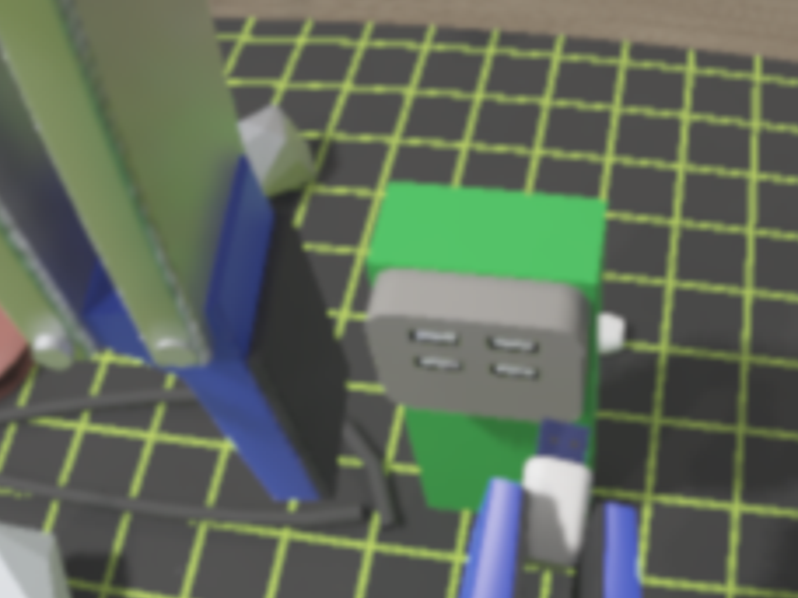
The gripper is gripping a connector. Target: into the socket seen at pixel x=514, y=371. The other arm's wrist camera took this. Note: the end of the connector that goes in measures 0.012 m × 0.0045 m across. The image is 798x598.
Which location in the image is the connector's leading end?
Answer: [564, 425]
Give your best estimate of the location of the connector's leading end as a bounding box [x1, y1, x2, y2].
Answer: [539, 416, 590, 434]
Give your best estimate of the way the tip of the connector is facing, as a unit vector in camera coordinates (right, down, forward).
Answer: [0.10, -0.88, 0.47]
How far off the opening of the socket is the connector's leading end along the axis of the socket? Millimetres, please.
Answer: 12.9 mm
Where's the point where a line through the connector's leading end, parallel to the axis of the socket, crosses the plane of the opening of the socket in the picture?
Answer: [570, 381]
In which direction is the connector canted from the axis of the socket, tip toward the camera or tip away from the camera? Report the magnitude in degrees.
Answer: Toward, 1°
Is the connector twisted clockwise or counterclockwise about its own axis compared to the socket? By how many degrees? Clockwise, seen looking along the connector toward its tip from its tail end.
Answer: Hard to tell from this view: probably between 40° clockwise and 5° clockwise. A closer look or another angle would help.
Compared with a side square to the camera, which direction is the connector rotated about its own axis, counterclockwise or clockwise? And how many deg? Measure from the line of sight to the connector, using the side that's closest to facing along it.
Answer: Can't tell exactly from this view: somewhere between 27° clockwise and 8° counterclockwise. I'd look again from closer, or from another side.
